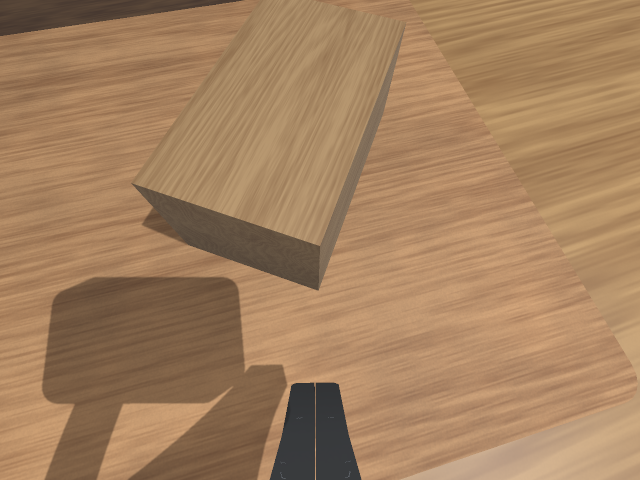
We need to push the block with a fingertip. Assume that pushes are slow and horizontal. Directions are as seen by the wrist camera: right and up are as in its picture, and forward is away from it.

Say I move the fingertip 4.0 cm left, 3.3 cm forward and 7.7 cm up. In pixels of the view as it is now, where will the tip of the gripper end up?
(209, 145)

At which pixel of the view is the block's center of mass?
(292, 138)

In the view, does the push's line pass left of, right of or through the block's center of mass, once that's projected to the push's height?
Left of it

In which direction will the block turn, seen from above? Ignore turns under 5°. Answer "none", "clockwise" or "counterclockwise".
clockwise

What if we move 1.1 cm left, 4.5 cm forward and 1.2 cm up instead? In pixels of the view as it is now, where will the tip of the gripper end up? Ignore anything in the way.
(290, 310)

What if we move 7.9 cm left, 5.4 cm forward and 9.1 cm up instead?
(136, 125)

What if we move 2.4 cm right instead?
(403, 392)

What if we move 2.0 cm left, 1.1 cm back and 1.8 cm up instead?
(231, 339)

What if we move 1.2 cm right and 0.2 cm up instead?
(358, 384)

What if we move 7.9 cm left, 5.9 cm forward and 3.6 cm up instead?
(142, 252)

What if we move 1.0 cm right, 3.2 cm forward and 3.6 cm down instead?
(342, 451)

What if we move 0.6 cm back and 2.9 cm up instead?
(314, 287)
